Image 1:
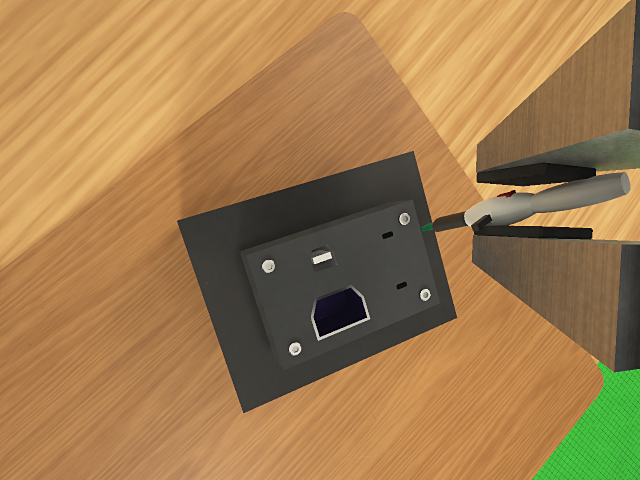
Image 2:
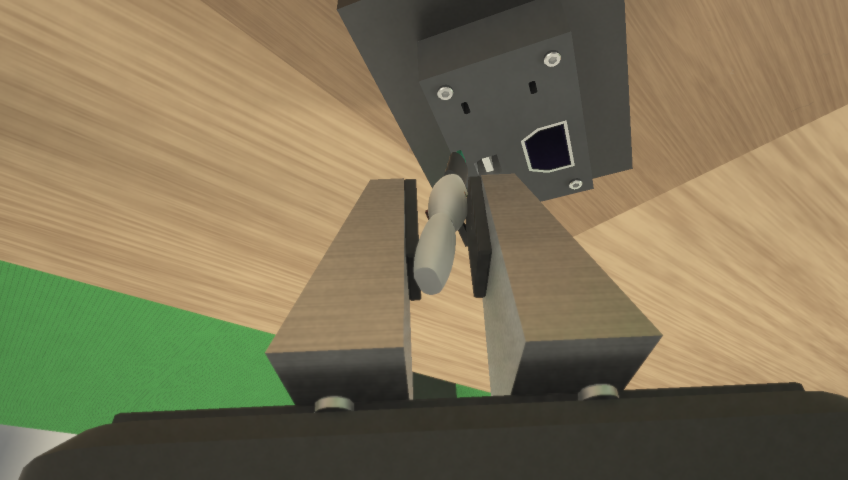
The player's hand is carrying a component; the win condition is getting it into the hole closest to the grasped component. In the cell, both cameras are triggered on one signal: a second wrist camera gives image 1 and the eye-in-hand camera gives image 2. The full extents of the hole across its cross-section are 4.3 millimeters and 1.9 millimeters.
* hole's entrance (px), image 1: (387, 235)
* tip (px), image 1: (424, 227)
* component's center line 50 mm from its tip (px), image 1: (623, 183)
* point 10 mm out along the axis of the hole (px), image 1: (402, 235)
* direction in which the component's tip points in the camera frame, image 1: [-0.61, 0.16, 0.78]
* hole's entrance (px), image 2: (465, 108)
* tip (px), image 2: (461, 156)
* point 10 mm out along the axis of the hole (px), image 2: (468, 132)
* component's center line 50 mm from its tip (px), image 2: (428, 280)
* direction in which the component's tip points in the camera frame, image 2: [0.17, -0.55, 0.82]
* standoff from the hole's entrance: 20.4 mm
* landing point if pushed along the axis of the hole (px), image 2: (455, 103)
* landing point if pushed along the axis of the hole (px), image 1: (392, 227)

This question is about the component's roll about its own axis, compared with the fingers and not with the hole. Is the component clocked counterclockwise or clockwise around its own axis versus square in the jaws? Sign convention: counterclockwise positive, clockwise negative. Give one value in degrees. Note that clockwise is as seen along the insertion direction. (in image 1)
22

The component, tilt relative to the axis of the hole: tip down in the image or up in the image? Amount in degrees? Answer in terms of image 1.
down, 11 degrees

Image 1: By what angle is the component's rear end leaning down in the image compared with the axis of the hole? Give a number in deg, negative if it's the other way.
-11

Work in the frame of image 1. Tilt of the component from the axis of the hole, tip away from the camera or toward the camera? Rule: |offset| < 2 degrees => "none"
toward

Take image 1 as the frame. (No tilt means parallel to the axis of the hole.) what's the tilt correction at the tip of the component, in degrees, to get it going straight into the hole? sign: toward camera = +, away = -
-20°

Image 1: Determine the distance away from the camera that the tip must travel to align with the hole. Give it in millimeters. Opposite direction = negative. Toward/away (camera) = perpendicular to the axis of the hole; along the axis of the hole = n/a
-1.7

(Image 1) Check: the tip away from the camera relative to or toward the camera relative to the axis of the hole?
away

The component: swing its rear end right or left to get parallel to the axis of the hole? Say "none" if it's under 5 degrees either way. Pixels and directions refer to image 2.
right

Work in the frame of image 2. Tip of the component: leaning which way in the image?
Right

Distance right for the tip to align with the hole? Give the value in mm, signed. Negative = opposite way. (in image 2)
2.6
